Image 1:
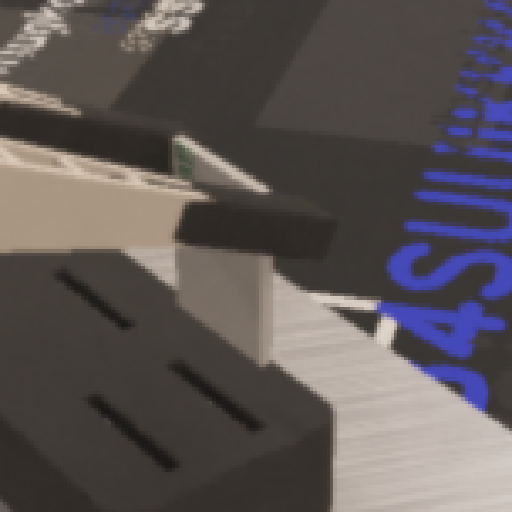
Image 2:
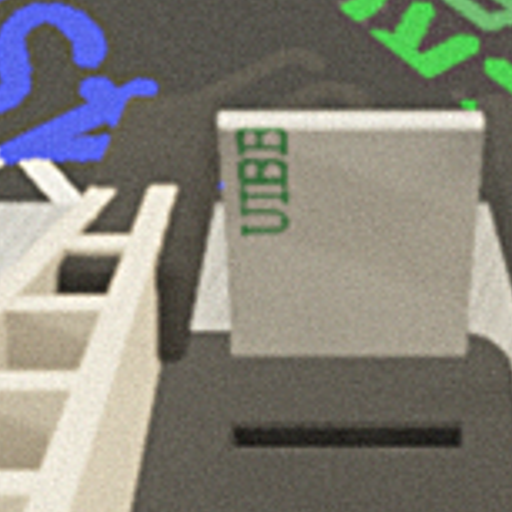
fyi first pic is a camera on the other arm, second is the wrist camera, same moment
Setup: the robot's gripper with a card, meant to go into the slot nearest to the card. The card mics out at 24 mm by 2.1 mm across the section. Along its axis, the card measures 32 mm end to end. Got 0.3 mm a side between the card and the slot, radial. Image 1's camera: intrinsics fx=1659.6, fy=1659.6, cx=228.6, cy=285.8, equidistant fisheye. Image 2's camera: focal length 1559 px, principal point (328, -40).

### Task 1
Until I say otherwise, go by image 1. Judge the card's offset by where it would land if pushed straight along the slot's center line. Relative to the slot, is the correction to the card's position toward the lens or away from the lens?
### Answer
Toward the lens
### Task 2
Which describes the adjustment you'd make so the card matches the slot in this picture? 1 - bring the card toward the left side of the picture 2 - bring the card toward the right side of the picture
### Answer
1
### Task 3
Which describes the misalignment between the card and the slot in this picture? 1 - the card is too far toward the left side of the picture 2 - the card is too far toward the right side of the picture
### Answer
2
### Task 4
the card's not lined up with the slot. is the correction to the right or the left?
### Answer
to the left
